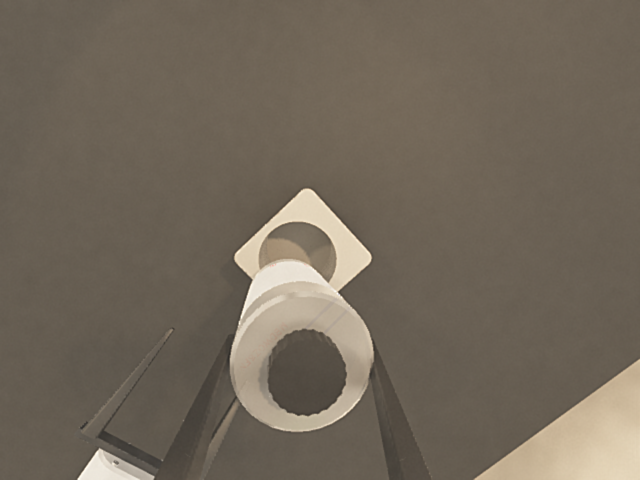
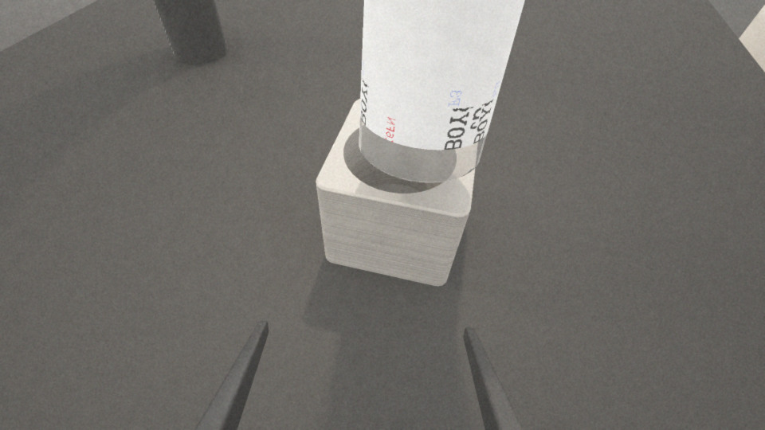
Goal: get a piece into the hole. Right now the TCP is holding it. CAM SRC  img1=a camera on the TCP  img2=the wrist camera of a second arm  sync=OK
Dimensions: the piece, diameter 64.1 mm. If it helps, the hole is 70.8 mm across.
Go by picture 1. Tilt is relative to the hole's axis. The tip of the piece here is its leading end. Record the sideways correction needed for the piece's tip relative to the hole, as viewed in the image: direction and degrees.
Right, 6°

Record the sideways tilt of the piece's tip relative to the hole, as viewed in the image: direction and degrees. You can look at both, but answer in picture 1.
Left, 6°

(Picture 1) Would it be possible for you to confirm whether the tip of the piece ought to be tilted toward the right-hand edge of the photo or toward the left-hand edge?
It ought to be tilted toward the right-hand edge.

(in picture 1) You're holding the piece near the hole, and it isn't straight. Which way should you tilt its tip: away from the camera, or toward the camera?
toward

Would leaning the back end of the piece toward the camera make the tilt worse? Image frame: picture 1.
Yes

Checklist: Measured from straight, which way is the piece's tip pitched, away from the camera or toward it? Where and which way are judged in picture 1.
The tip is pitched 8° away from the camera.

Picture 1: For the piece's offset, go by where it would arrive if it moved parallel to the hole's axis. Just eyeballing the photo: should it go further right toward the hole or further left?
It should go further right.

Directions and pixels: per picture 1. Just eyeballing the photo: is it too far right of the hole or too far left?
It's too far left.

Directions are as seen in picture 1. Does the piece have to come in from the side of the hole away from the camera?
Yes
